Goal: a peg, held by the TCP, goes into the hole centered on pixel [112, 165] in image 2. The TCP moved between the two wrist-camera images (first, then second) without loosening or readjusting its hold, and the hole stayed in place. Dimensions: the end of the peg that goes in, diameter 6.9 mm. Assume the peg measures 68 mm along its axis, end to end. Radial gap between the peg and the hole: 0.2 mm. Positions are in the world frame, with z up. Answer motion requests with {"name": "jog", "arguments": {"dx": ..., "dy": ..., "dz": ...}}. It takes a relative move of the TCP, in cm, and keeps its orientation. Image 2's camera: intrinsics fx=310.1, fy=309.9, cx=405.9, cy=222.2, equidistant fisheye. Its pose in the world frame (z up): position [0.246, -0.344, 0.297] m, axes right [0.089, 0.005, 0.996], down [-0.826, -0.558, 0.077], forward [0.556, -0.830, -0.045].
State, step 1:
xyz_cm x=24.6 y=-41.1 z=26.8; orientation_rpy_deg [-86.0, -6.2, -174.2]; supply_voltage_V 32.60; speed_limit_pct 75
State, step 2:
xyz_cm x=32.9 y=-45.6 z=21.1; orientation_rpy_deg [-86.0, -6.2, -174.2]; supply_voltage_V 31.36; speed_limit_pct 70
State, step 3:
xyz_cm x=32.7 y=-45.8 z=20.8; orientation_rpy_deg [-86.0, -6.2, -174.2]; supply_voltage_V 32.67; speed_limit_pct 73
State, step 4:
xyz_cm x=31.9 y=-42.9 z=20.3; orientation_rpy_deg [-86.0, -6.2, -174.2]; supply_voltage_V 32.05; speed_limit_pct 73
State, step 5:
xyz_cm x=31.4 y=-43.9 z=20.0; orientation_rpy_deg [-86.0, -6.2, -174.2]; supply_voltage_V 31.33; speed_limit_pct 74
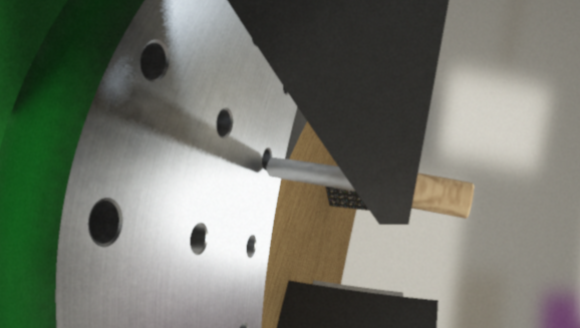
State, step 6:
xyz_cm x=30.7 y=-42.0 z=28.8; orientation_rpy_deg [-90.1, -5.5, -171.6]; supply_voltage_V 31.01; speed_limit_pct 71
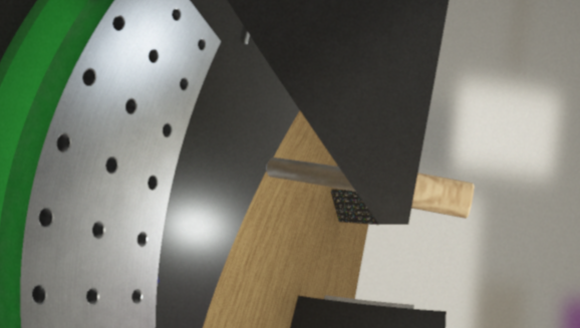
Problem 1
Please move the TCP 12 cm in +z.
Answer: {"name": "jog", "arguments": {"dx": 0.0, "dy": 0.0, "dz": 12.0}}

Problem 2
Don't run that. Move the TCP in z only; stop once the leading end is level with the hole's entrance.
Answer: {"name": "jog", "arguments": {"dx": 0.0, "dy": 0.0, "dz": -9.0}}
